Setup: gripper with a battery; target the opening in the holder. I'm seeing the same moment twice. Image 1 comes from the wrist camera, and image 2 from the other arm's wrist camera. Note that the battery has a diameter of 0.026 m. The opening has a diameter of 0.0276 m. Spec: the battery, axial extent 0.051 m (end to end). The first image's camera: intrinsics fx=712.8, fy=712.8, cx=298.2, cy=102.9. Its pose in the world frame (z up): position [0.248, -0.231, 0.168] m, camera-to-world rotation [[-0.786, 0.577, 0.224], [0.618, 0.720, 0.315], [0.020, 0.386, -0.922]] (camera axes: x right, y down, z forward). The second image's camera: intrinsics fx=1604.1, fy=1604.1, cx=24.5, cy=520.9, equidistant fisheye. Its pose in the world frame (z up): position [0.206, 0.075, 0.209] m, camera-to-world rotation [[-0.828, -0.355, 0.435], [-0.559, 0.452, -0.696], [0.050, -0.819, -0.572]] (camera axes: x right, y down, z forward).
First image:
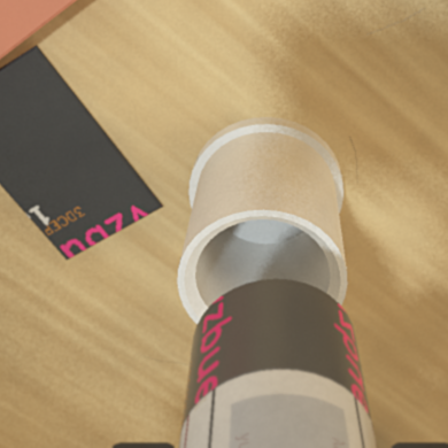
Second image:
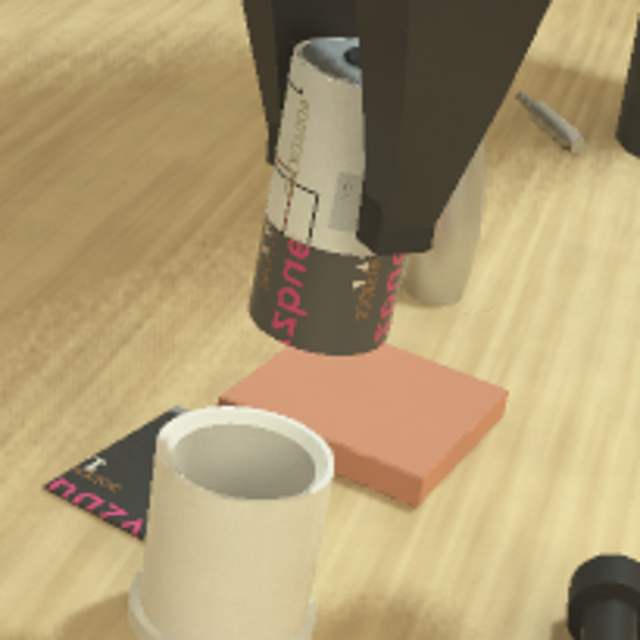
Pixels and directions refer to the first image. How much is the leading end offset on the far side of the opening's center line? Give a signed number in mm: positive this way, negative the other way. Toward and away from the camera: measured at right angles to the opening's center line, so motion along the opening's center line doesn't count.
-9
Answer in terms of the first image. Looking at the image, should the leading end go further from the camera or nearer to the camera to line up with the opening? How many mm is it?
9 mm further
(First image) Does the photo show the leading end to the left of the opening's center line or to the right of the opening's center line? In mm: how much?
2 mm right
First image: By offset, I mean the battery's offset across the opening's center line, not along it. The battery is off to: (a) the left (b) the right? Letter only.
b
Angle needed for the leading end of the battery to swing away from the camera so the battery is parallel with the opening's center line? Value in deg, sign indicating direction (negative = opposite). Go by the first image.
-1.8
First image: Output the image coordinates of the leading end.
(274, 346)
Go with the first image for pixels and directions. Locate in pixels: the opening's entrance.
(262, 283)
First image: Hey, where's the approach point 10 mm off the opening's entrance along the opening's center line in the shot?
(261, 316)
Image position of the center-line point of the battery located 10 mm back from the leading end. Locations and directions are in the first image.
(275, 392)
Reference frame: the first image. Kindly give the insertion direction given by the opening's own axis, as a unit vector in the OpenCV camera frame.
[-0.02, -0.39, 0.92]
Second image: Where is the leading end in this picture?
(318, 321)
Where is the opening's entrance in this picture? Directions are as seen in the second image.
(246, 452)
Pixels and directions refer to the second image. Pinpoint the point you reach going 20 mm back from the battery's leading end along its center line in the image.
(338, 222)
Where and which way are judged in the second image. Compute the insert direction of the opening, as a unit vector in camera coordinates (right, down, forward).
[-0.05, 0.82, 0.57]
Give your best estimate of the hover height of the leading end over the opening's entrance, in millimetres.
29
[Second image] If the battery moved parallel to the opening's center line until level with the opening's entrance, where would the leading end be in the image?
(296, 454)
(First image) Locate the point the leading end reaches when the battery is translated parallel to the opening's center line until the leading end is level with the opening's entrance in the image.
(276, 243)
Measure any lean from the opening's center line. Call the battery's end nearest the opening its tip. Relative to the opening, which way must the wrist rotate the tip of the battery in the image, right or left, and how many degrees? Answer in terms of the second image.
Right, 2.5 degrees
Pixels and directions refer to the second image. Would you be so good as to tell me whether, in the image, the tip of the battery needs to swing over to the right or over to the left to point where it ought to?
It needs to swing 2.5° over to the right.
